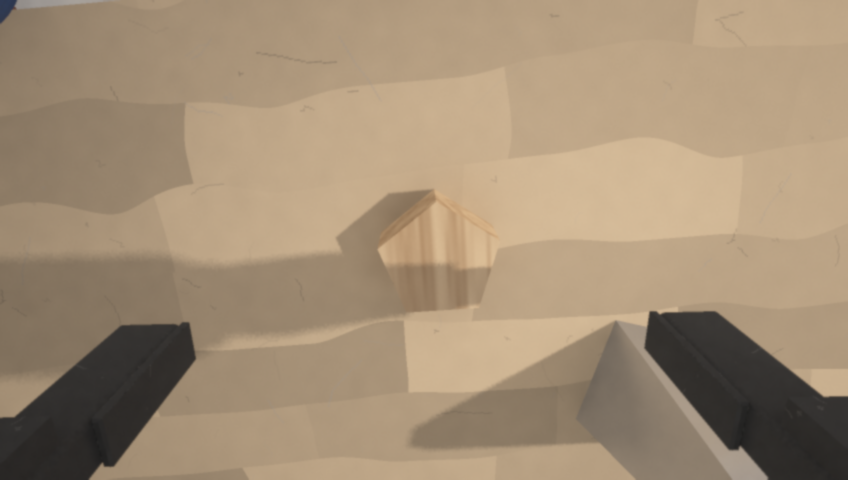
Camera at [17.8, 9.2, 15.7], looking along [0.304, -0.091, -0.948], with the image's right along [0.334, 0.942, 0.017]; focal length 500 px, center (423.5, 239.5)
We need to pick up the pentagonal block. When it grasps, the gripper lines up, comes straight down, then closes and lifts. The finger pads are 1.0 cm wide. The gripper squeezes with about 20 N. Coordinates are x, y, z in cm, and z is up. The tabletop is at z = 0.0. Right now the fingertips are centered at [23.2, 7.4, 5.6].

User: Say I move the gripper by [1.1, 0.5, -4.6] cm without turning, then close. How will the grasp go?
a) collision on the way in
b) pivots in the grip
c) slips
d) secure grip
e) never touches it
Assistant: d

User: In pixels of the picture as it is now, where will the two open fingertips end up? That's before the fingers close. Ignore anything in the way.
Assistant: [283, 290] and [605, 283]
